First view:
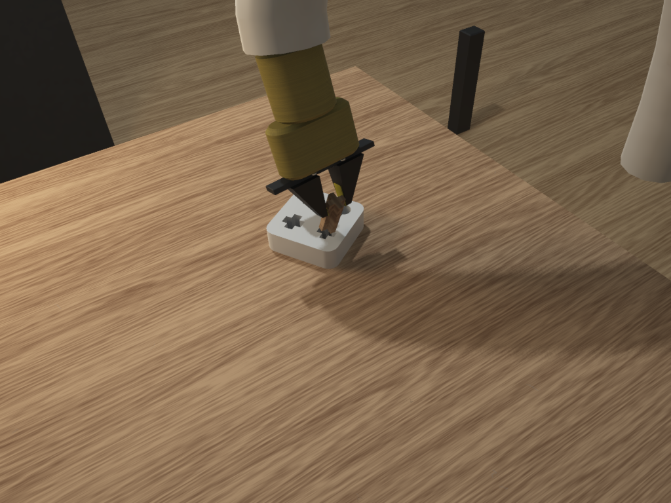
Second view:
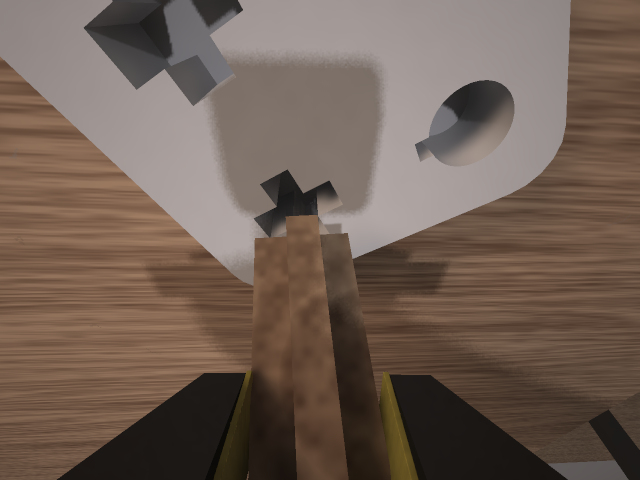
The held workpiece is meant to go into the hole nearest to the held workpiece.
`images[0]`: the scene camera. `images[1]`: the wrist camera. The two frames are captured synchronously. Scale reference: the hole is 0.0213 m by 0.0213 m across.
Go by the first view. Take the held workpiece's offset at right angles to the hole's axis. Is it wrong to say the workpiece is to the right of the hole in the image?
No

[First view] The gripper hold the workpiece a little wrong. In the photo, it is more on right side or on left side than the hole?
Right side

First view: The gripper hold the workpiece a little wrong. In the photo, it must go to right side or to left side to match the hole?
Left side

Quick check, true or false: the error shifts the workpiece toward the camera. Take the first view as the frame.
True

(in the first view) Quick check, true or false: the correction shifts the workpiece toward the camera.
False

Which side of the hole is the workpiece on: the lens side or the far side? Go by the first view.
the lens side

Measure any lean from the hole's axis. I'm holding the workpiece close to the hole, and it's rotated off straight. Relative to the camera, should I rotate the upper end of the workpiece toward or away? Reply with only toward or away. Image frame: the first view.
away

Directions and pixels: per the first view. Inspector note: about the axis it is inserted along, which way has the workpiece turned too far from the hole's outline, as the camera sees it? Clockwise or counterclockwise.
clockwise

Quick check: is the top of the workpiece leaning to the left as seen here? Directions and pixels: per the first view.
No.

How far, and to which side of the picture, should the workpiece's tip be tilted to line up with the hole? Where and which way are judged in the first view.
12.2° to the right

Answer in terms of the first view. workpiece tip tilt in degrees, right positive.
-12.2
